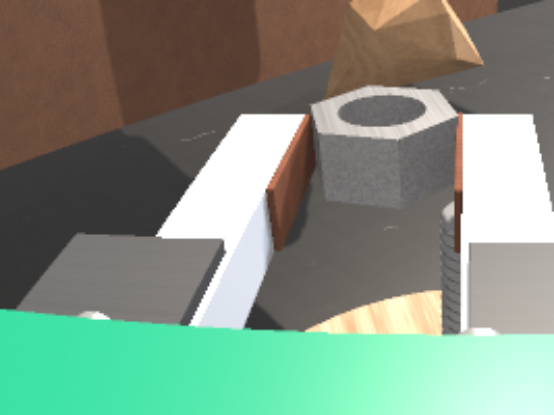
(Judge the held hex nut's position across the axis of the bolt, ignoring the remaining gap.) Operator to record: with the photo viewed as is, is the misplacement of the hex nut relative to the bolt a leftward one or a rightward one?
Leftward
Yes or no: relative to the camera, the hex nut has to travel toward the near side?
Yes
